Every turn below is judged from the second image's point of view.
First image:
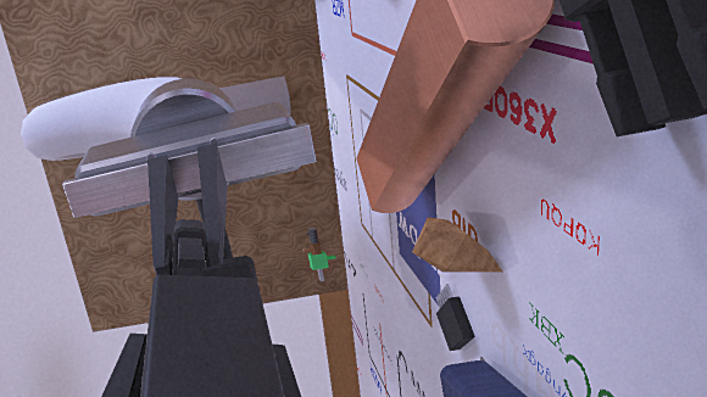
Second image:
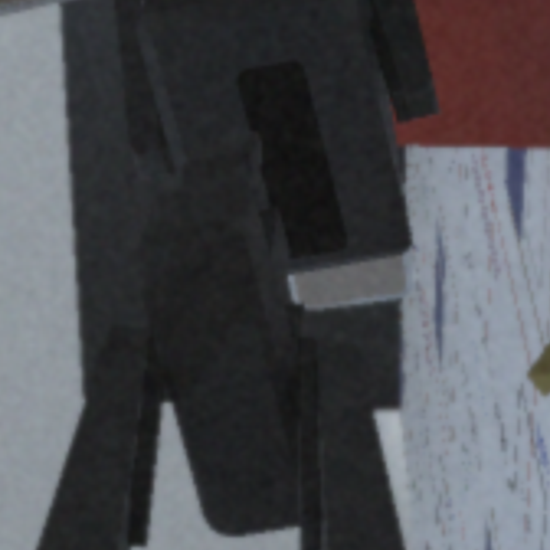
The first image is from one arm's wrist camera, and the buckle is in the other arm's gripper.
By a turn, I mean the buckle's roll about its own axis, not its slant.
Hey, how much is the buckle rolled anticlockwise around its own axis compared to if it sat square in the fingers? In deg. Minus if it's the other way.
17

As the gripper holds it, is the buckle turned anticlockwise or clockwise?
anticlockwise
